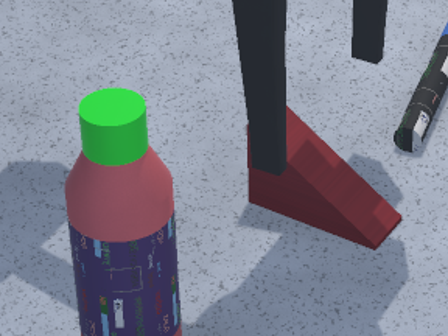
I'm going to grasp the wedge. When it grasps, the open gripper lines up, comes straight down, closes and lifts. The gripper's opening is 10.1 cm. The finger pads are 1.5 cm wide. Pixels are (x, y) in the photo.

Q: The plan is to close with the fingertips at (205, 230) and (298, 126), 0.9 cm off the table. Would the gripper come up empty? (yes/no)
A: no
